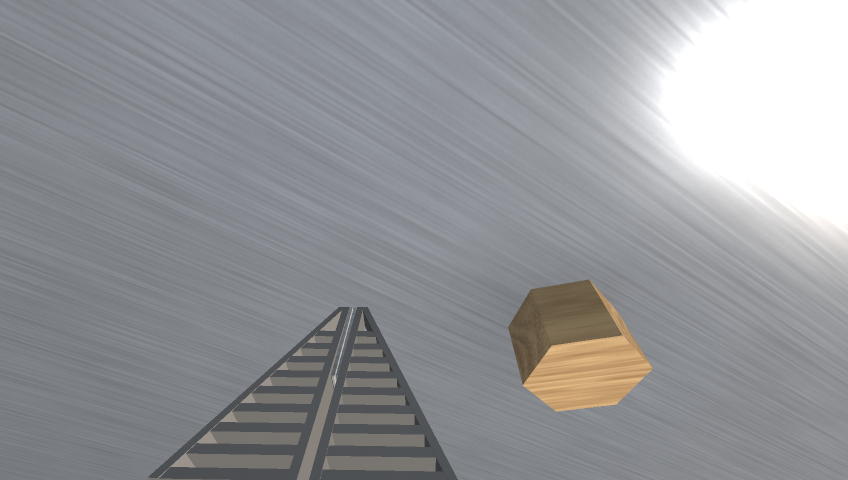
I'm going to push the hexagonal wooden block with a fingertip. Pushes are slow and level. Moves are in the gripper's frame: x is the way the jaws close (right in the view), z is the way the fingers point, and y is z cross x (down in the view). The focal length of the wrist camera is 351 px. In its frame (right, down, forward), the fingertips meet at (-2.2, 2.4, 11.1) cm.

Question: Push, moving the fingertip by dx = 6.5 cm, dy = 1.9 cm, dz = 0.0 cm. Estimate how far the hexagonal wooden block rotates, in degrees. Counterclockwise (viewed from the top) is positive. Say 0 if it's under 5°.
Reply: 0

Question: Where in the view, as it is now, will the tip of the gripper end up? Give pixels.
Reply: (548, 356)

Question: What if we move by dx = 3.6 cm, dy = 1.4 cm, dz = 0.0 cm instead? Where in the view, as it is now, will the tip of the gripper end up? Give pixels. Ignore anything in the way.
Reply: (465, 346)
